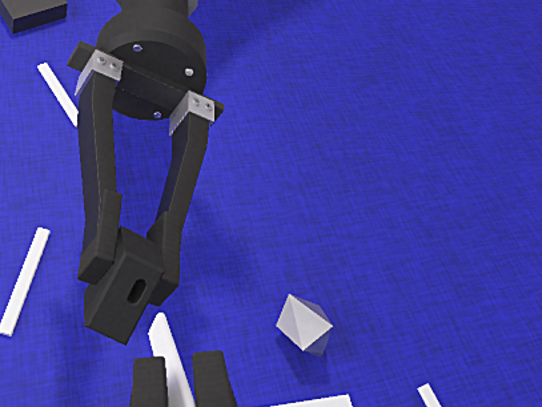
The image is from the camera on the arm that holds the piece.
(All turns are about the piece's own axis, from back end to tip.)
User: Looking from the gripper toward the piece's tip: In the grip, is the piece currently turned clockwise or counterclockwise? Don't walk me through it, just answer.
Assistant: clockwise
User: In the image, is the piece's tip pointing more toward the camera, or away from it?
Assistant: away
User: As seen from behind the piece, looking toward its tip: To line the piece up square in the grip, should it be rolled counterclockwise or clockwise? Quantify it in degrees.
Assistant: counterclockwise, 32 degrees
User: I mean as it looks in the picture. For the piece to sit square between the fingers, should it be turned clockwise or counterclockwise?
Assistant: counterclockwise
